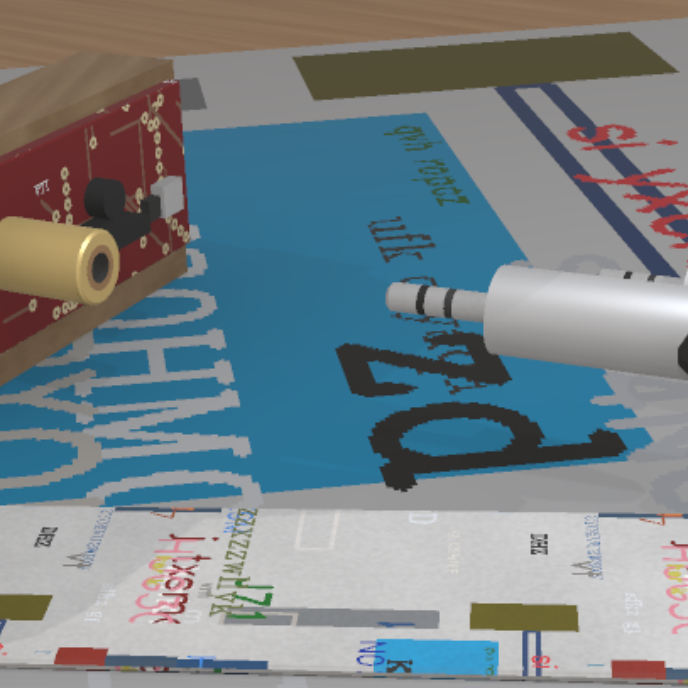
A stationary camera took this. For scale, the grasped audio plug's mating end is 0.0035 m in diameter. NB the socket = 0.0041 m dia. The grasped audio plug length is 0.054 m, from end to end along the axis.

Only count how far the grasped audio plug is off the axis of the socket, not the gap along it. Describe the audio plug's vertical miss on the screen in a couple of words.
Too far up

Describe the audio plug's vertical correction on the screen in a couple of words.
Move it down

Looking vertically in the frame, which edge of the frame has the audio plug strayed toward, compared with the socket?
The top edge

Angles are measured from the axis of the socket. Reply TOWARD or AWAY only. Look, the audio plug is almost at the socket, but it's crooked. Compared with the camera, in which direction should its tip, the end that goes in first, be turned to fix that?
AWAY

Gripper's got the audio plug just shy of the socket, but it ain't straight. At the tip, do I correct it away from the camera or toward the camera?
Away

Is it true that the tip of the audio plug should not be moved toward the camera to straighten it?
Yes

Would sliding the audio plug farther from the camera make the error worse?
No

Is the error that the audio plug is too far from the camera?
No

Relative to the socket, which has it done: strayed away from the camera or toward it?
toward
